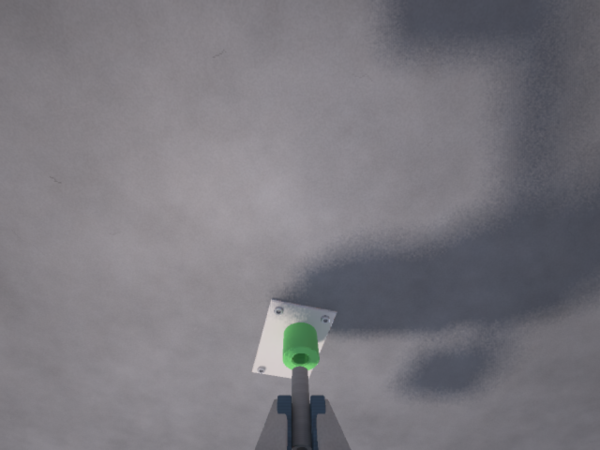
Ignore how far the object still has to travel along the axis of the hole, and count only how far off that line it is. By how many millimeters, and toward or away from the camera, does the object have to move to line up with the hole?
4 mm away from the camera.

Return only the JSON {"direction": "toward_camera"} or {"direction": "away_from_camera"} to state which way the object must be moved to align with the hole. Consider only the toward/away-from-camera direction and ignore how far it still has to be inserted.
{"direction": "away_from_camera"}

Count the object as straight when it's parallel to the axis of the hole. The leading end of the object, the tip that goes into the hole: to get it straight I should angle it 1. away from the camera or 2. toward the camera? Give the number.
1

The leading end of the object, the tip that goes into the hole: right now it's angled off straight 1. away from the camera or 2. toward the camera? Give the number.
2

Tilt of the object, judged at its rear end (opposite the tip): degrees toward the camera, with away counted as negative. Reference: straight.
-3.5°
